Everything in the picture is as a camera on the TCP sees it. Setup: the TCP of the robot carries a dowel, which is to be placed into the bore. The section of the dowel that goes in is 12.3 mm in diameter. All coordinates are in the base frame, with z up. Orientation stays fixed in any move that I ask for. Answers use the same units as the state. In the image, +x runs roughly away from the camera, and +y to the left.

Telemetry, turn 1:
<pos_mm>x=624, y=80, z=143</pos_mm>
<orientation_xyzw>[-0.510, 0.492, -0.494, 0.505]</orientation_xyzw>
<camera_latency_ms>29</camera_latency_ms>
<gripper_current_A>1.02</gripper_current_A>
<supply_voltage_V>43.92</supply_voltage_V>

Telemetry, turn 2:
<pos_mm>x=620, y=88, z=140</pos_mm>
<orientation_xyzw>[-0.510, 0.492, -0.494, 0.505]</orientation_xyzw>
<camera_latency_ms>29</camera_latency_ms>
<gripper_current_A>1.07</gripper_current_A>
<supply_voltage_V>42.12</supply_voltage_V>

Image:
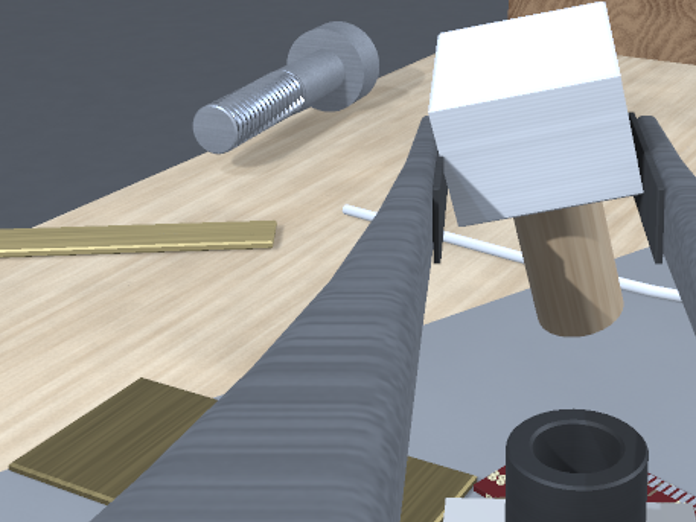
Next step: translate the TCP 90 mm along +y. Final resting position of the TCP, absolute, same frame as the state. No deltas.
x=620, y=178, z=140
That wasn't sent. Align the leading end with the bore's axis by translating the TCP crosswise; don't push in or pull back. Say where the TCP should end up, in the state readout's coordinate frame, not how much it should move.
x=620, y=88, z=140
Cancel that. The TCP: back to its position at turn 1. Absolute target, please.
x=624, y=80, z=143
